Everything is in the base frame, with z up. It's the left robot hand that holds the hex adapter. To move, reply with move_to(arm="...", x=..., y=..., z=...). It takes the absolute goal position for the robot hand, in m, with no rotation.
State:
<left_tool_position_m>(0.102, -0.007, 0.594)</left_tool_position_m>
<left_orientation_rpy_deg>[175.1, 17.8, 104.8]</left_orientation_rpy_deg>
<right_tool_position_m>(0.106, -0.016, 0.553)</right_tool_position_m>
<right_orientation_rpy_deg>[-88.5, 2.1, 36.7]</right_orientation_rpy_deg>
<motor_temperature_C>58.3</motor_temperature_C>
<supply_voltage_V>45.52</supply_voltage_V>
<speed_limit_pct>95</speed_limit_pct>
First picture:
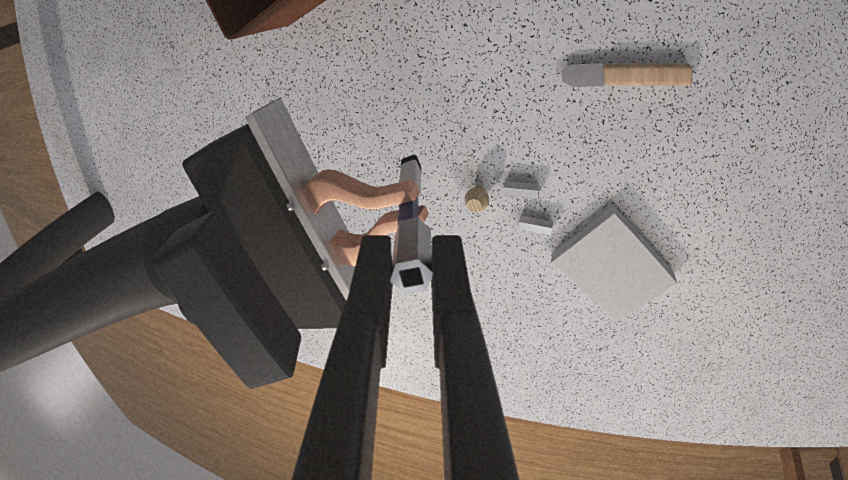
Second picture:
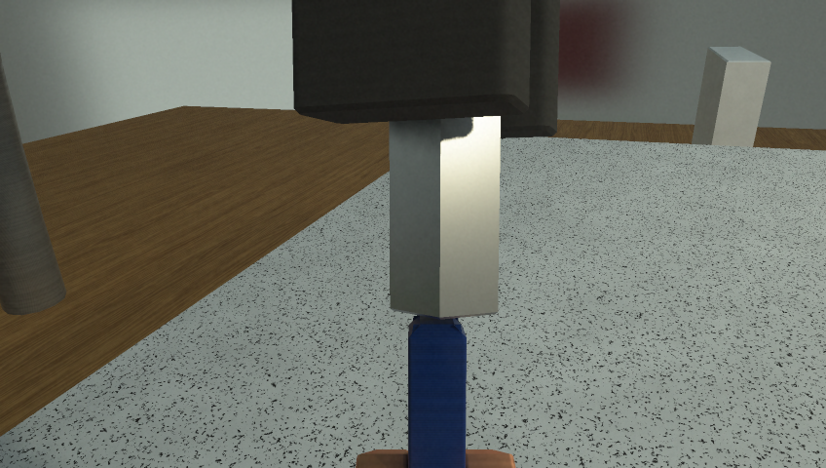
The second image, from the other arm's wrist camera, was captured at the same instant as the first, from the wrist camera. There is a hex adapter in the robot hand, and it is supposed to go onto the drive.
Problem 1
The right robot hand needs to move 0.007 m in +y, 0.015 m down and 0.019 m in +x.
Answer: move_to(arm="right", x=0.125, y=-0.009, z=0.538)
